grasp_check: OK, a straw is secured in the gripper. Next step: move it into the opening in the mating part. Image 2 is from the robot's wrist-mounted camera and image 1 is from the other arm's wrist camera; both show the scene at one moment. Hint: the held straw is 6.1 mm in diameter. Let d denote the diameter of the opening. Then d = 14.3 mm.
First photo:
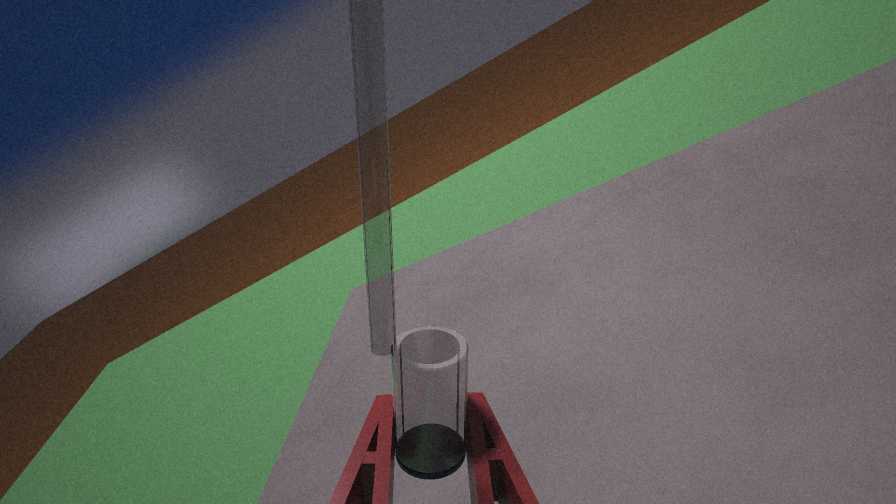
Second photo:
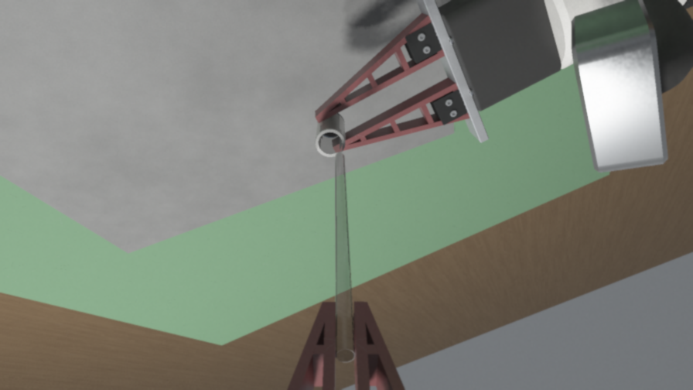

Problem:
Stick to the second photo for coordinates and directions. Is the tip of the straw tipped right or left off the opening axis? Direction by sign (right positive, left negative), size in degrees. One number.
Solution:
0
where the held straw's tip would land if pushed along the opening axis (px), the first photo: [383, 348]
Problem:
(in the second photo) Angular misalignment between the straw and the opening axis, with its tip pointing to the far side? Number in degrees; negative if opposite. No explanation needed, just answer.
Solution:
0
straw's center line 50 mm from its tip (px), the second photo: [340, 197]
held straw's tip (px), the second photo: [339, 157]
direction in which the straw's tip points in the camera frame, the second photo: [-0.03, -0.48, 0.88]
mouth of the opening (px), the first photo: [429, 345]
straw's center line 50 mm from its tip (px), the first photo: [372, 136]
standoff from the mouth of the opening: 0 mm
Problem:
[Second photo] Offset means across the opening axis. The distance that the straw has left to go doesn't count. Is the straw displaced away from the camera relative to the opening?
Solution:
Yes
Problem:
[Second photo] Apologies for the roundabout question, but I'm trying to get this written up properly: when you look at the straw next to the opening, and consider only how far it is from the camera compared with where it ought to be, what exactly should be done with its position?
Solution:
Move it closer to the camera
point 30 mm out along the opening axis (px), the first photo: [428, 228]
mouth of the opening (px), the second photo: [330, 143]
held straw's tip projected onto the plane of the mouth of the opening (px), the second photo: [339, 157]
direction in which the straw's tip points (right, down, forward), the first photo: [-0.01, 0.90, 0.43]
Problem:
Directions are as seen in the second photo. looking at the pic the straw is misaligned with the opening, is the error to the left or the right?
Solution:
to the right
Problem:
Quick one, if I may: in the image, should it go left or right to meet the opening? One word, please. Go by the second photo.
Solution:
left
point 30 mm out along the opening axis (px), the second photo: [329, 164]
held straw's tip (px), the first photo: [383, 348]
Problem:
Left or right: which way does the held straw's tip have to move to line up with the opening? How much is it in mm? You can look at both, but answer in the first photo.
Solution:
right, 11 mm
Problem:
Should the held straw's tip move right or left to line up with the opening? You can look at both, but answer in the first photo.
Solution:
right
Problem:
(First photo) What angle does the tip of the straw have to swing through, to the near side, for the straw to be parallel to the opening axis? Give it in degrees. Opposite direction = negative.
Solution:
0
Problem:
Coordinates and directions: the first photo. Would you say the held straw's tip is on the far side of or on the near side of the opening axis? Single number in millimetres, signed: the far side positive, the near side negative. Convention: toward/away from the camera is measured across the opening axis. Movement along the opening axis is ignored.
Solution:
0
